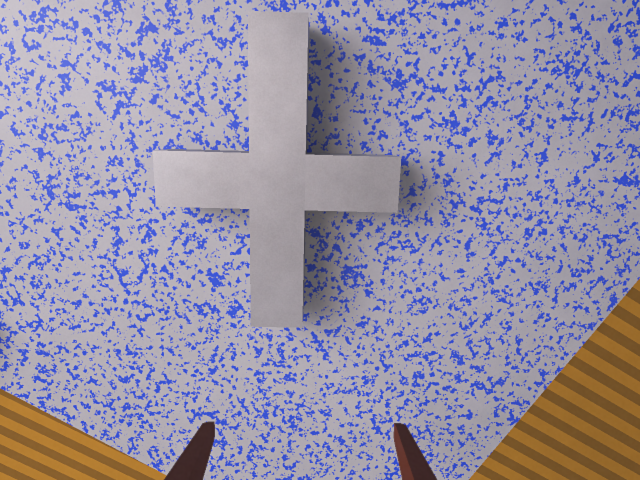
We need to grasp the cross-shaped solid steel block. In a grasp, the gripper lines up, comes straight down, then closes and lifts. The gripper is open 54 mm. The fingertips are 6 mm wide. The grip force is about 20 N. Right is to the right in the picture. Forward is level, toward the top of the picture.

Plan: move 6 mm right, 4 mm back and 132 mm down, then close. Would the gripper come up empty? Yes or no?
Yes

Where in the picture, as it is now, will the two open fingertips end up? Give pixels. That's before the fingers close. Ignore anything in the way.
[275, 291] and [365, 292]

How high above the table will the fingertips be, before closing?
12 mm

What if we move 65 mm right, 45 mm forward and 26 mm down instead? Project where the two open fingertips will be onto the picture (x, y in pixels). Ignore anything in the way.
[418, 259] and [578, 261]
